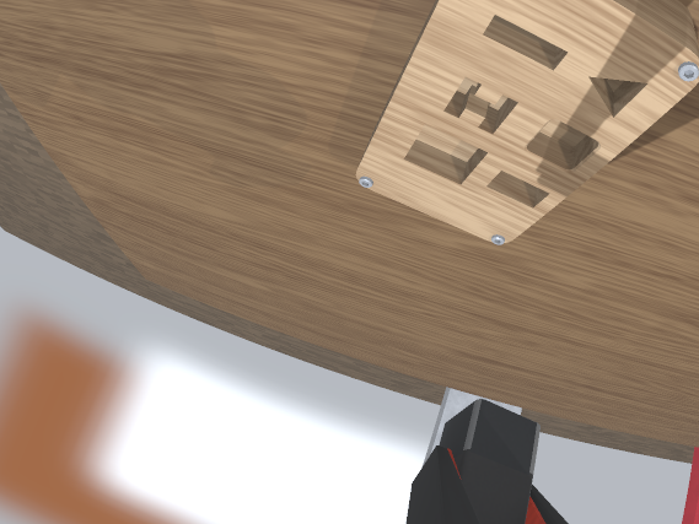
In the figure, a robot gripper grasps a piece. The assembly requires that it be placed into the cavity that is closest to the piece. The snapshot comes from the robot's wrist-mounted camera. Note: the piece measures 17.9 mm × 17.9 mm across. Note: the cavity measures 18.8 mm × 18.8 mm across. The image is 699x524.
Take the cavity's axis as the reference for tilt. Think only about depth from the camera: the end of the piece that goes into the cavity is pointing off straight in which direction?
Away from the camera

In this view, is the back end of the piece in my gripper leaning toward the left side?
No

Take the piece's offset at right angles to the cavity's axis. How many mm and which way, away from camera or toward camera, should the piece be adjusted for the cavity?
4.9 mm away from the camera.

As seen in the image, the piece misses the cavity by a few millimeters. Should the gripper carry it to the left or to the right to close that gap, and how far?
To the right, 4.6 mm

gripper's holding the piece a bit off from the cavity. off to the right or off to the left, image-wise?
to the left

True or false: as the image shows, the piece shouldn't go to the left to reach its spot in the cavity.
True
